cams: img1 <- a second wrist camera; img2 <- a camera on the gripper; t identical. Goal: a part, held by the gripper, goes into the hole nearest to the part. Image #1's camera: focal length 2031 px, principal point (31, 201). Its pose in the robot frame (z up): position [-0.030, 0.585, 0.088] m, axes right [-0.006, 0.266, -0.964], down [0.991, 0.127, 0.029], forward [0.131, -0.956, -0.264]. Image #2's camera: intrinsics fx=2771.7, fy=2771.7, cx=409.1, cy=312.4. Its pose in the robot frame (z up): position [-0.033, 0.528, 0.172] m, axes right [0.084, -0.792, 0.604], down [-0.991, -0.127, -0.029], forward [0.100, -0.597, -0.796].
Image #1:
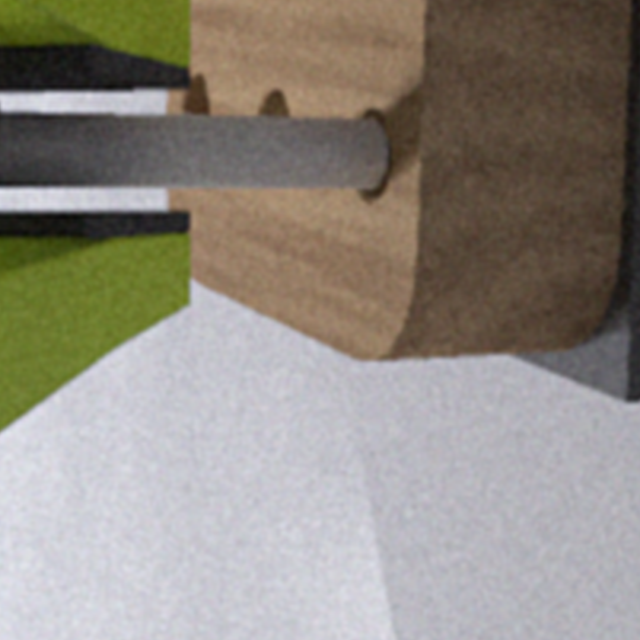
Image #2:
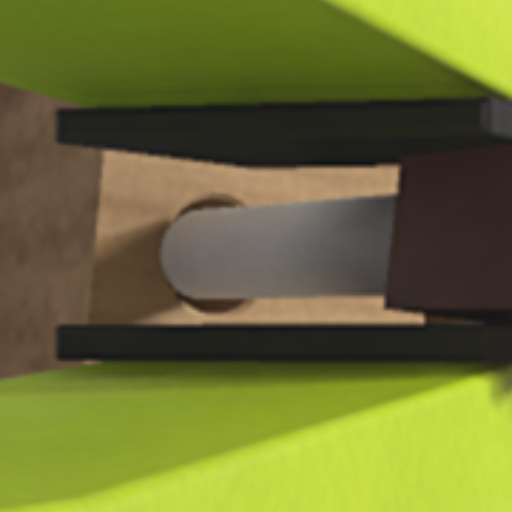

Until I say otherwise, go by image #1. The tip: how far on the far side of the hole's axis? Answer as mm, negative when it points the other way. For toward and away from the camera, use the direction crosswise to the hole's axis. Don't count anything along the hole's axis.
-1.7
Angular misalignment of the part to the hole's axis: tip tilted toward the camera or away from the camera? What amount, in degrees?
away, 9.9°
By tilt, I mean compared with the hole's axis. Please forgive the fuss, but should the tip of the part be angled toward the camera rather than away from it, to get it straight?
Yes
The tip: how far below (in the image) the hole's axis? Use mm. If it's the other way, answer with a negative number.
0.0
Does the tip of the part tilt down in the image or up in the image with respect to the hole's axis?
down
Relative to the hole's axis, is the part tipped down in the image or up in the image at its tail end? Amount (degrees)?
up, 1.8°
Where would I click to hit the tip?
(372, 153)
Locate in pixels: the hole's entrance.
(369, 153)
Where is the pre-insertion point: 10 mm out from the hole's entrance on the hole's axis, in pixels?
(260, 156)
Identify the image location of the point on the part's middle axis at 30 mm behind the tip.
(52, 149)
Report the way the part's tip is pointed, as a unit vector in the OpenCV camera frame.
[0.90, 0.00, 0.43]
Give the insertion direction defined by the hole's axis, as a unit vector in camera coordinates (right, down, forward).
[0.96, -0.03, 0.26]
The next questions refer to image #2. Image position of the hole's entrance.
(216, 256)
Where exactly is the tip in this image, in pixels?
(199, 254)
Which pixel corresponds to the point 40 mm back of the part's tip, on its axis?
(487, 241)
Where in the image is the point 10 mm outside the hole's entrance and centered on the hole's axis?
(301, 249)
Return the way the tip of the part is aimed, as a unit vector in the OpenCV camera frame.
[-0.46, 0.00, 0.89]
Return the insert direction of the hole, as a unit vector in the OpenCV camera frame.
[-0.60, 0.03, 0.80]
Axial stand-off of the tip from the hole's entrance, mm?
0.6 mm
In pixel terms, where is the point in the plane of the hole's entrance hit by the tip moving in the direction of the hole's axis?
(194, 255)
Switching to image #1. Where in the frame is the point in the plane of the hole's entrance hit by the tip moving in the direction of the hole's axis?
(378, 153)
